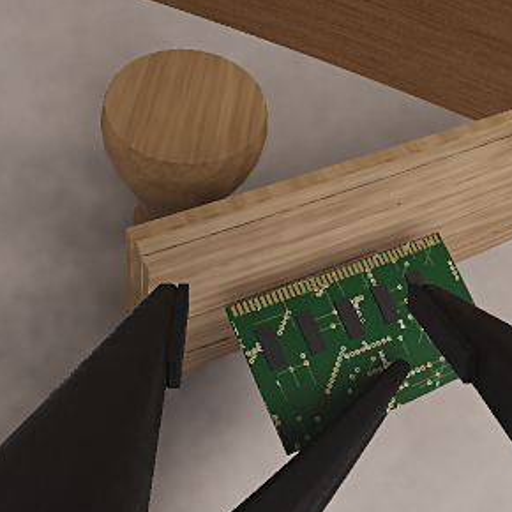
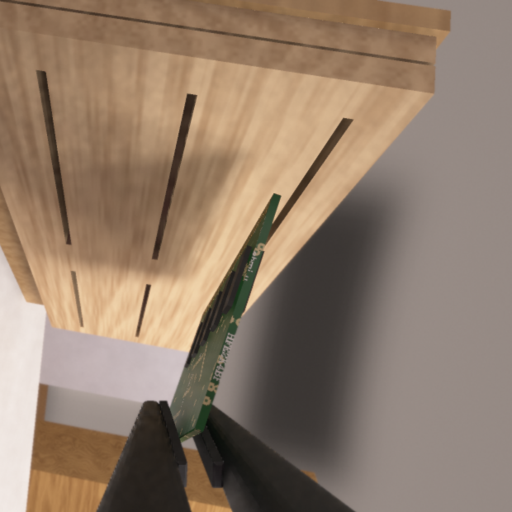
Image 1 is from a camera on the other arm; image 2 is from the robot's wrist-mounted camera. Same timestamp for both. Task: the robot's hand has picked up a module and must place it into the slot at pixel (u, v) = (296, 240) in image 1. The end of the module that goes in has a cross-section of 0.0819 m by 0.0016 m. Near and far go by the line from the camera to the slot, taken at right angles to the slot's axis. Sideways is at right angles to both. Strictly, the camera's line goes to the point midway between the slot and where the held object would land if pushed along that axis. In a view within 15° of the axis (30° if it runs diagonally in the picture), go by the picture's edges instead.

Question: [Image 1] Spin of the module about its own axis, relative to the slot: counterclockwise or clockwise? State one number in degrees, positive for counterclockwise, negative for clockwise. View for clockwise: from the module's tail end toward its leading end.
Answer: 0
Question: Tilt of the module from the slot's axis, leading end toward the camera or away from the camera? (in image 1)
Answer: toward
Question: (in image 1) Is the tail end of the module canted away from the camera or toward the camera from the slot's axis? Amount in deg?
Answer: 9° away
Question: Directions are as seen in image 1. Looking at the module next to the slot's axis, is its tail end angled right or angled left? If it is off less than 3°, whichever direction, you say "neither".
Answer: left
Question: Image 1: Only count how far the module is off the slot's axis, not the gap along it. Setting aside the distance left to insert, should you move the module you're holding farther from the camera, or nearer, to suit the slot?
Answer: Nearer
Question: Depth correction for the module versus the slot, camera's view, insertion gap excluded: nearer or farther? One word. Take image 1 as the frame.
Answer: nearer
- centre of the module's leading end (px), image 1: (339, 268)
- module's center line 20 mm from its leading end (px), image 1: (364, 322)
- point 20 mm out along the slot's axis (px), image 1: (326, 290)
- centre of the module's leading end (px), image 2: (232, 269)
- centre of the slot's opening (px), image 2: (280, 218)
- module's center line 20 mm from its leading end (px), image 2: (208, 337)
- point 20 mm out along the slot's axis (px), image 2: (271, 293)
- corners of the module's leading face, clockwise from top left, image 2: (271, 196), (278, 199), (208, 312), (204, 311)
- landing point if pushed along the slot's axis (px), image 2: (236, 233)
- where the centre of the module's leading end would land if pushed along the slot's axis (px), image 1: (323, 243)
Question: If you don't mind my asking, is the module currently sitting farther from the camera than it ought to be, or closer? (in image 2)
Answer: farther
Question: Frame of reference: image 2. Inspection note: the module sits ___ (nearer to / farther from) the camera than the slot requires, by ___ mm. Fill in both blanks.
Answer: Farther from, 10 mm
